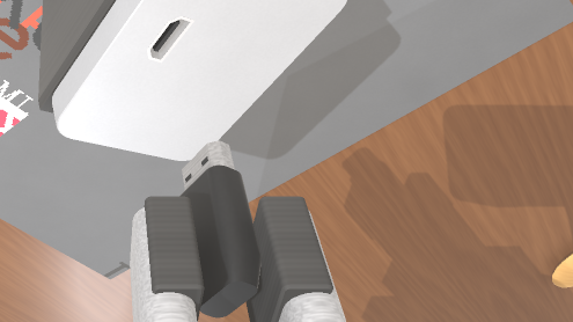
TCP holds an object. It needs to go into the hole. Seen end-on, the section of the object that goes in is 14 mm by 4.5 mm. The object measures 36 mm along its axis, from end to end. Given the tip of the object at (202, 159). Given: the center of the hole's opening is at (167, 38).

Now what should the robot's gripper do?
Tilt the object's back end 7° right and 10° to the far side, pivoting on its tip. Shift the object 2.6 mm right. Then guide it straight in.
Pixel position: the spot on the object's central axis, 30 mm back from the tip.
(223, 272)
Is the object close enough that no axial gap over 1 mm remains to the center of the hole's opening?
no
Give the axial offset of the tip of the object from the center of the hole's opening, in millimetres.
39.4 mm
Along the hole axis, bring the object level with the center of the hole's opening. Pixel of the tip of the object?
(158, 43)
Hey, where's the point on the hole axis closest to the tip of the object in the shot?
(212, 154)
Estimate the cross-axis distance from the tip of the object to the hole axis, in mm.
2.7 mm
